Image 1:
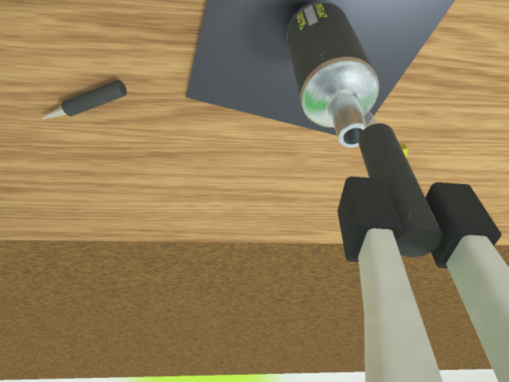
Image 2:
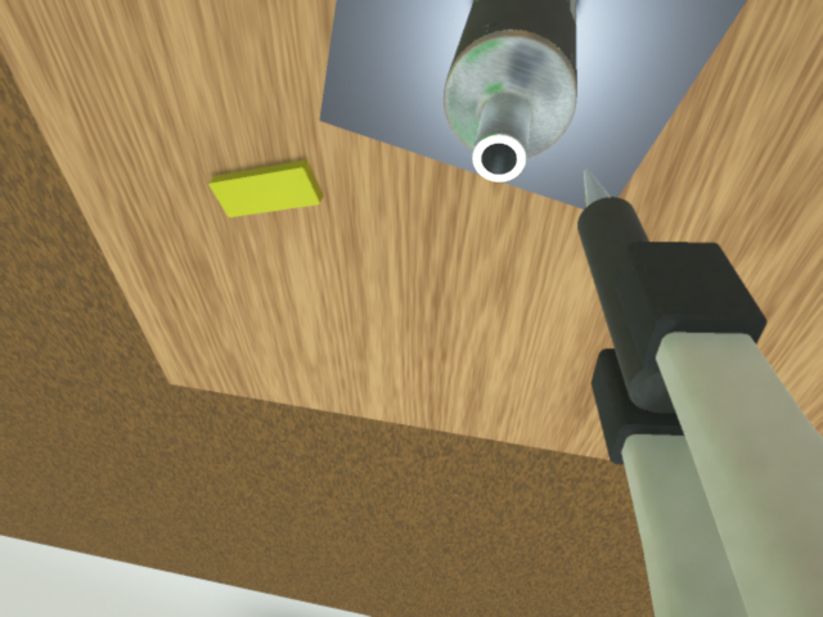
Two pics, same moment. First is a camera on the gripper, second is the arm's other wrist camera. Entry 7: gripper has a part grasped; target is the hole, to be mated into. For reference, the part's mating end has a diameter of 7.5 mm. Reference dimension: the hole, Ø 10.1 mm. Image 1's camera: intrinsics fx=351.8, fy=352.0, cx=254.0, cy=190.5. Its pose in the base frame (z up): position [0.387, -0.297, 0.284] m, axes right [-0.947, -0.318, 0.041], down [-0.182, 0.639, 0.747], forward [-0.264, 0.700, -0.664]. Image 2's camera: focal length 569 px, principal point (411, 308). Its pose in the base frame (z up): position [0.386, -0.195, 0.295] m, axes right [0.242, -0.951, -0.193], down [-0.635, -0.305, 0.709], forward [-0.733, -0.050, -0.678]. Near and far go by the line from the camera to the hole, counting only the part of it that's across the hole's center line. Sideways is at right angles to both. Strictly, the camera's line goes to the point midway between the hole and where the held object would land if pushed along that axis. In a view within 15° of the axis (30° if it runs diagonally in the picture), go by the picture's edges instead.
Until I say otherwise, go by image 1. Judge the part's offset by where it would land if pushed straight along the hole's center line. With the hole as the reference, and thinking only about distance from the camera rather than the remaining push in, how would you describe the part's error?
Closer to the camera than the target
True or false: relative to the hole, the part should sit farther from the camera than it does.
True
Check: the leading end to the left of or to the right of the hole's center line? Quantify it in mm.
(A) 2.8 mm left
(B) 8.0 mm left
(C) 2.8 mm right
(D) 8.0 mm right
D
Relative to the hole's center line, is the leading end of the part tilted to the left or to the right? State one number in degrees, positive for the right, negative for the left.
1.0
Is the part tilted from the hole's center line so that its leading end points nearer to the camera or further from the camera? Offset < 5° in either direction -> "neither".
further
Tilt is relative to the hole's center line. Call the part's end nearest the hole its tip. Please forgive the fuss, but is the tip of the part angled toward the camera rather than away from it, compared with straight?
No
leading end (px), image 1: (363, 107)
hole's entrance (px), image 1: (354, 136)
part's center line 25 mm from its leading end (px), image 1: (376, 140)
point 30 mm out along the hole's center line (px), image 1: (370, 183)
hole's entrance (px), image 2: (498, 159)
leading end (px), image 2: (586, 171)
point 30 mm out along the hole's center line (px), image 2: (487, 227)
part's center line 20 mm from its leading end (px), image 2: (602, 212)
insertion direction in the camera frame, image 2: [0.19, -0.71, 0.68]
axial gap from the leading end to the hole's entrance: 8.7 mm
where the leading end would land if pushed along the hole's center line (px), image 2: (586, 153)
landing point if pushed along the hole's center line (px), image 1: (358, 95)
